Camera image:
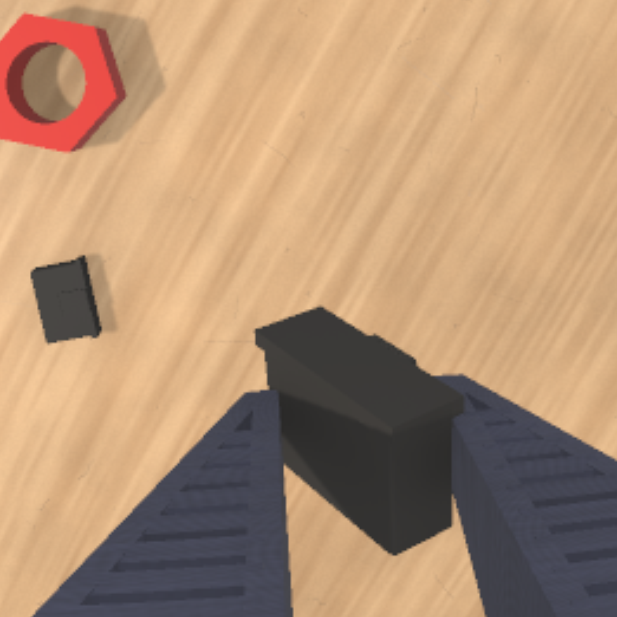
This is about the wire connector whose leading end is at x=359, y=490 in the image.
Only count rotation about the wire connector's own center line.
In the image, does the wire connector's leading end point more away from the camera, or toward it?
Away
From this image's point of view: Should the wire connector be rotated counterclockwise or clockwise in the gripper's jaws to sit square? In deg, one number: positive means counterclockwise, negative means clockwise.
-30
